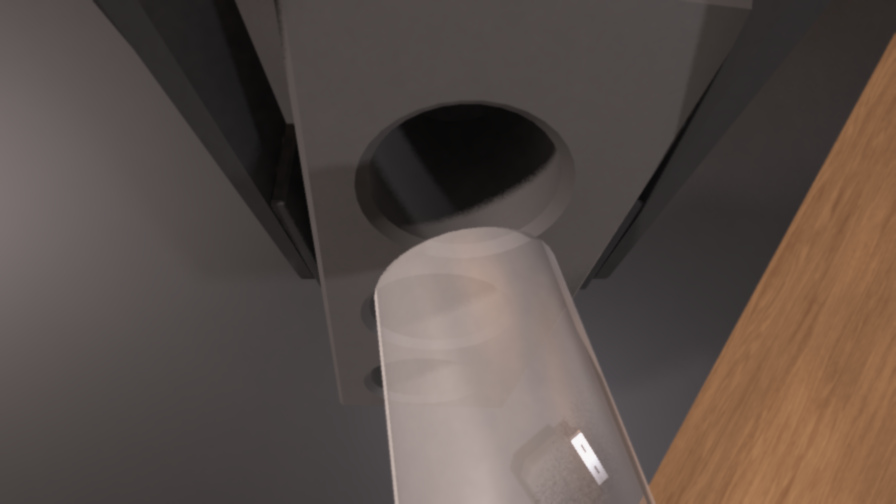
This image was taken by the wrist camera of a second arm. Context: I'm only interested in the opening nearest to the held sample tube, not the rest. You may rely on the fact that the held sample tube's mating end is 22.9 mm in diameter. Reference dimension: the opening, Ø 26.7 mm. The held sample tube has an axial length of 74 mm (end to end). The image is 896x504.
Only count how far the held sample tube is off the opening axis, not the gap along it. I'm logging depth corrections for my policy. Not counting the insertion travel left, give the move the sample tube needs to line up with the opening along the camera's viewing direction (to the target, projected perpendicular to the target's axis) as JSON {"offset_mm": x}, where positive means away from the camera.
{"offset_mm": -3}
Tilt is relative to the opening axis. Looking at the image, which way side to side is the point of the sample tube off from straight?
Left
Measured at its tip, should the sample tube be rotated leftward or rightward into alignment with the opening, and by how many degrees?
Rightward, 9°
